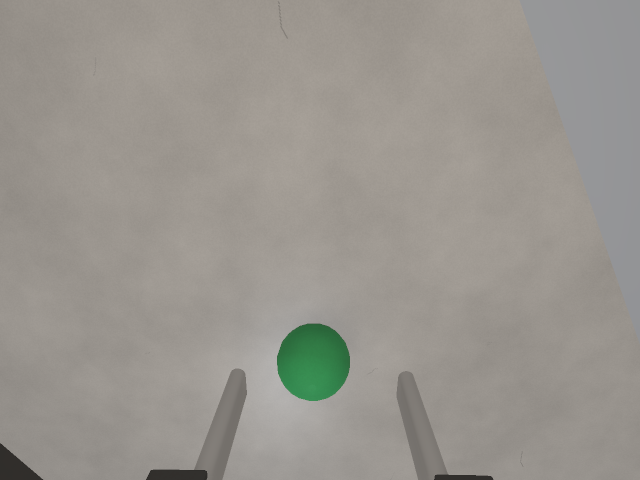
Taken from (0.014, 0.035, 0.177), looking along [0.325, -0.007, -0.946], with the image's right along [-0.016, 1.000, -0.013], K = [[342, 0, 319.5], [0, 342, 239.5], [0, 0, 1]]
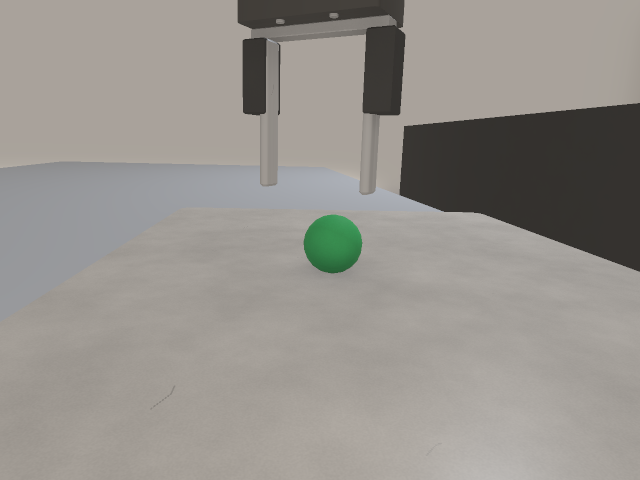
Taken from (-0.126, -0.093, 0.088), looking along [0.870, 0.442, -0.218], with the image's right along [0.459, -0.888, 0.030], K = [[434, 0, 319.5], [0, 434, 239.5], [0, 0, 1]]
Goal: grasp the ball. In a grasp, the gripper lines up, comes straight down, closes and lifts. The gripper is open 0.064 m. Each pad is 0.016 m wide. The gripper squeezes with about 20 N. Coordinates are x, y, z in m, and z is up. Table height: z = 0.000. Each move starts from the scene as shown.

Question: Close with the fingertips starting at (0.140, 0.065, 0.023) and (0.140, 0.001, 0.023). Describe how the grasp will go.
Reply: It's held firmly, and lifts cleanly.

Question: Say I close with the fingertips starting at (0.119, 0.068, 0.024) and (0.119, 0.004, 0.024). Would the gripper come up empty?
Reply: Yes

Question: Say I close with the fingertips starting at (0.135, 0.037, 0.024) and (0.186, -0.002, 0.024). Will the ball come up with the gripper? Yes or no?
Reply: No

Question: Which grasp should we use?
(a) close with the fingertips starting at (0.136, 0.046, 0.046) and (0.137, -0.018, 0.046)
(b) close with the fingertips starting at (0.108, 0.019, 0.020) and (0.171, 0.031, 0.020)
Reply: (b)
